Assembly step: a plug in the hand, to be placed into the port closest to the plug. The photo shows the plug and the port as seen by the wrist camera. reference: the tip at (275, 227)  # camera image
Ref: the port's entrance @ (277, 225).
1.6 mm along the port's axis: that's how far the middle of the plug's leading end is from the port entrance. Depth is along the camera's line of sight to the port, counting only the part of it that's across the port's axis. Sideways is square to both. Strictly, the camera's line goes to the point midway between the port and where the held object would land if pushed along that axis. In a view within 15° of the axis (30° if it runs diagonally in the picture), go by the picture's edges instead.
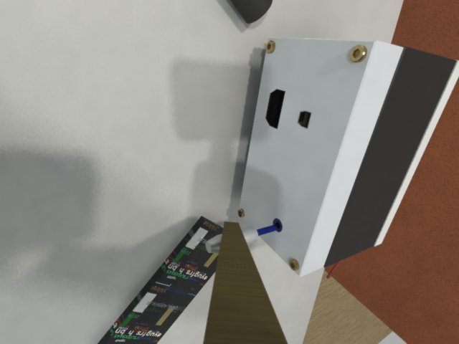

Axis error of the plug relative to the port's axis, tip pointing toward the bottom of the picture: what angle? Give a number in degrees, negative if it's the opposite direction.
0

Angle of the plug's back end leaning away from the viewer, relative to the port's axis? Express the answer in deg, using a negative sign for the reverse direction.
-1
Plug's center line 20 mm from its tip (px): (250, 234)
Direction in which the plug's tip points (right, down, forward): [0.84, -0.11, 0.53]
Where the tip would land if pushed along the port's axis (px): (277, 227)
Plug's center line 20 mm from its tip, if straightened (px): (250, 234)
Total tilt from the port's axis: 1°
